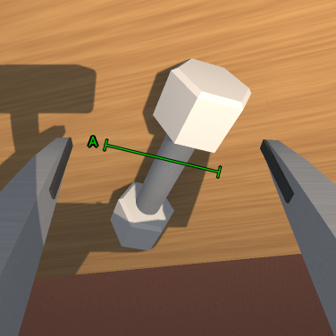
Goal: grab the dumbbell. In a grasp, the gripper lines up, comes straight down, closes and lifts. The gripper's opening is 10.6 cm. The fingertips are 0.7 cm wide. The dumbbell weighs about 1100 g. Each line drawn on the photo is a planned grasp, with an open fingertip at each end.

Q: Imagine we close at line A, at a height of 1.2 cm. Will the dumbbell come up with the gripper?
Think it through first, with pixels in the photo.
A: Open fingertips: (105, 144) and (219, 172)
Way in: clear.
The fingers overlap it by 2.4 cm from their tips.
Width at the pads: 2.3 cm
Once gripped, the pads press on it head-on.
Weight: about 1100 g
Center of mass: (165, 170), 0.1 cm horizontally from the middle of where it's gripped
The pads can hold that.
Answer: Yes.
